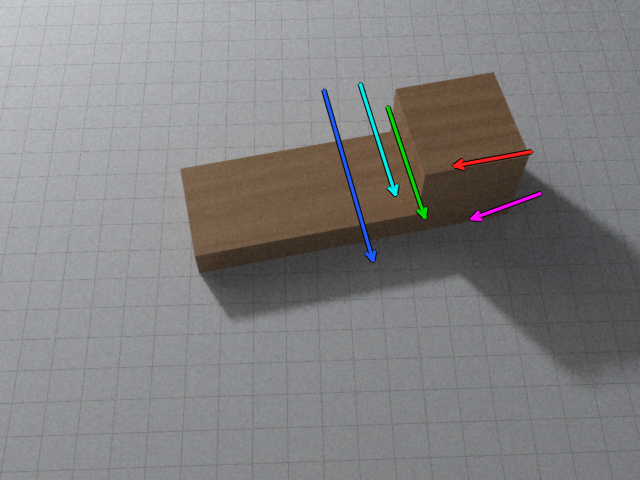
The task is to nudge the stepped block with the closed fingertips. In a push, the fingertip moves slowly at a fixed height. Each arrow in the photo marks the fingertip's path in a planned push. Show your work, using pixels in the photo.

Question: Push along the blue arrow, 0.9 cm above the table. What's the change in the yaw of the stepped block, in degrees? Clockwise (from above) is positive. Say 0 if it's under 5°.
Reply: Center of mass: (386, 173)
Path: (324, 90) to (372, 260)
Looking along the push, its line passes 1.6 cm right of the center of mass.
Pushing on the right turns it counterclockwise.
Answer: -53
